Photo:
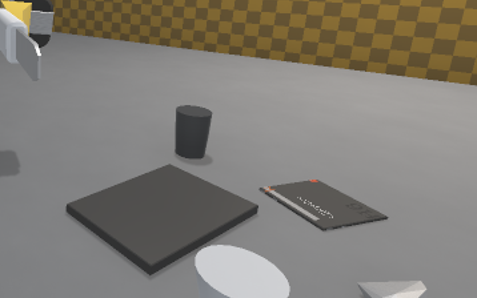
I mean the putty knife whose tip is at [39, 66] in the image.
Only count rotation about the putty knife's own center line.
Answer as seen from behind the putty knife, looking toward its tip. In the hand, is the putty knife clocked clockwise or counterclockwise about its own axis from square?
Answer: Clockwise
